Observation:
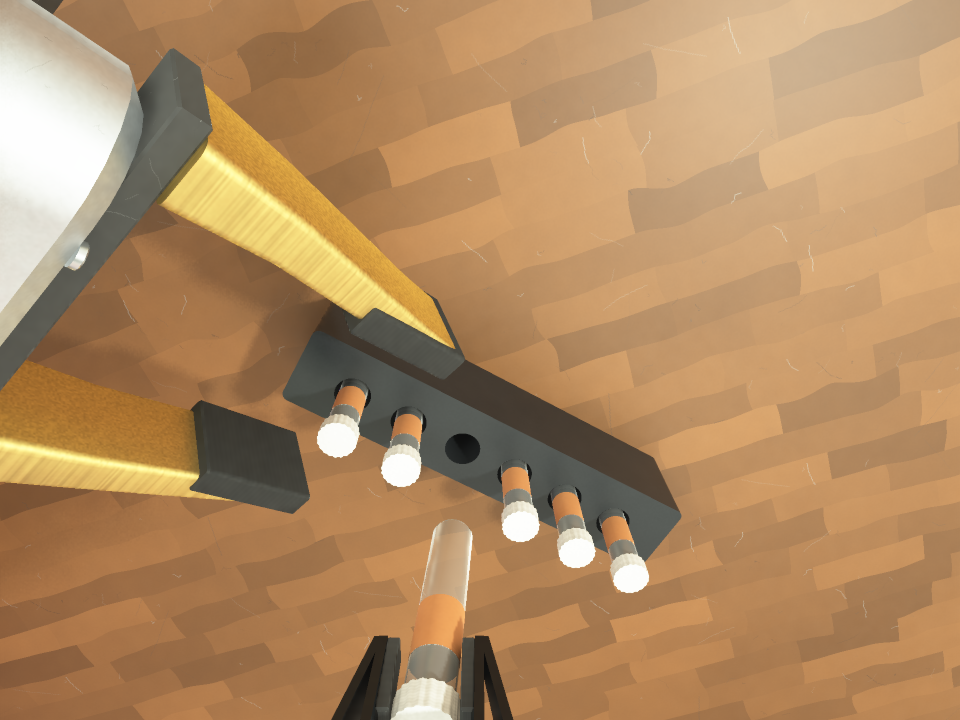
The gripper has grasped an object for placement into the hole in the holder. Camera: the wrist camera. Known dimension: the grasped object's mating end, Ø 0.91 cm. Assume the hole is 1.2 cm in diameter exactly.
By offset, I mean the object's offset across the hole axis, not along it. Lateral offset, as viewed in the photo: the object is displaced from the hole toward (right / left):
Left
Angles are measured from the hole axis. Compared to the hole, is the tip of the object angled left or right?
Right.
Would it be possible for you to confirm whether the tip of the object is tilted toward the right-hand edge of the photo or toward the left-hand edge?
It is tilted toward the right-hand edge.
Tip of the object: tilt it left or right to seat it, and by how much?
Left by 3.9°
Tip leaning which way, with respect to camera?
Away from the camera.
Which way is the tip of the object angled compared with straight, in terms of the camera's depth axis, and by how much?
Away from the camera, 2.4°
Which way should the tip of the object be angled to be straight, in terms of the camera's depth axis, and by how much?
Toward the camera, 2.4°
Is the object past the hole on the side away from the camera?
No
